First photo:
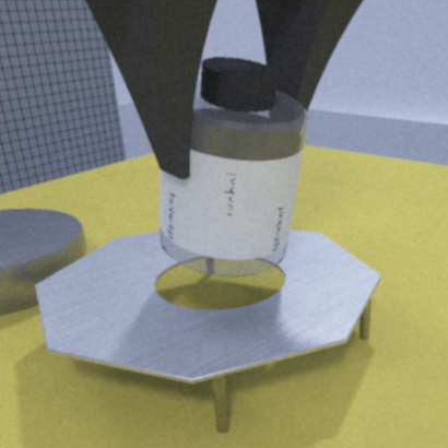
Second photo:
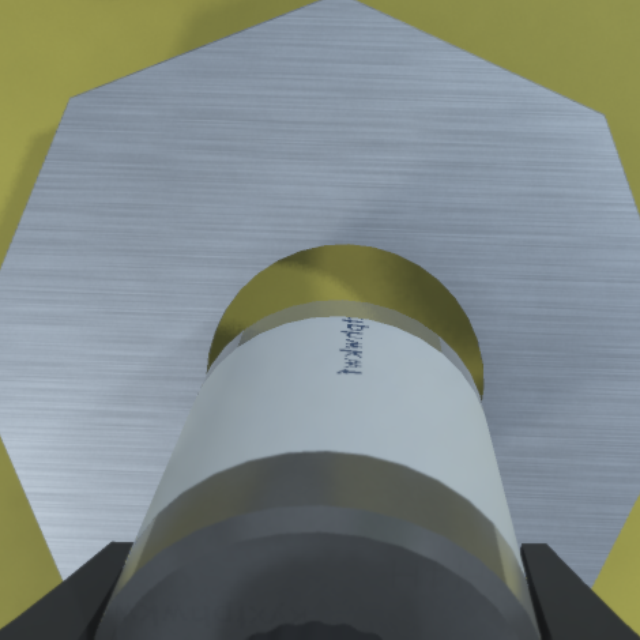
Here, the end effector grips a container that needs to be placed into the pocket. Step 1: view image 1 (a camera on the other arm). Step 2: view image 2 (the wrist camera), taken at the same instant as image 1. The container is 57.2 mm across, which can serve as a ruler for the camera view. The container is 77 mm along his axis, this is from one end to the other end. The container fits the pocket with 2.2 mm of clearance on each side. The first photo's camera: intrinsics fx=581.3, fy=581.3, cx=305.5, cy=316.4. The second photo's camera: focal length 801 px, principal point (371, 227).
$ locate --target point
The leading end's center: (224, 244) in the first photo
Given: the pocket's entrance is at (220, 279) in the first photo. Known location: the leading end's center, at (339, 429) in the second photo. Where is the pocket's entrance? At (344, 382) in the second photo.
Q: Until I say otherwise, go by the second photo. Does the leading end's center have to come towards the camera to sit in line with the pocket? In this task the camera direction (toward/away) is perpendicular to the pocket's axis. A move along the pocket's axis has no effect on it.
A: Yes
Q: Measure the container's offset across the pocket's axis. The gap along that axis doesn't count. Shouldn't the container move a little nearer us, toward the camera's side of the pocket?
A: Yes
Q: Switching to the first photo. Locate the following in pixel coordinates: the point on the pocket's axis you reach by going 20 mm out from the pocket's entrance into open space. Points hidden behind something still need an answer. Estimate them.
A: (217, 239)
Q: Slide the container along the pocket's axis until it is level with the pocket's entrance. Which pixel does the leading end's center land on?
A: (226, 281)
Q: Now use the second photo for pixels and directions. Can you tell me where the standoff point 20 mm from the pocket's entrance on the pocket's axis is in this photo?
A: (339, 411)
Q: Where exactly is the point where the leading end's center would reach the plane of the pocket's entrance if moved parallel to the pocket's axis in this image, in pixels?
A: (344, 400)
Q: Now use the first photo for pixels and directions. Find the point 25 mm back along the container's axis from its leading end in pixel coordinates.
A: (228, 194)
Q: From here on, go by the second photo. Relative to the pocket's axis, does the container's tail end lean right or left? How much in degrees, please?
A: 3 deg right
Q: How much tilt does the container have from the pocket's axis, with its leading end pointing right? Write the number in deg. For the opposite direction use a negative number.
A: -3
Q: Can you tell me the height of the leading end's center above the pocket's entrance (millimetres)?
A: 18.5
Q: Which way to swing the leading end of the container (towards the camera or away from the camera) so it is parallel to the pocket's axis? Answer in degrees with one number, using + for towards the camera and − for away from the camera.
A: -11
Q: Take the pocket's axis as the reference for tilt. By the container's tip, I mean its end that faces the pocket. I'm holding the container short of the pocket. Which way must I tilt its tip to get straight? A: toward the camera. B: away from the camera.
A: B
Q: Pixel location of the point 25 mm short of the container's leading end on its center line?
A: (333, 508)
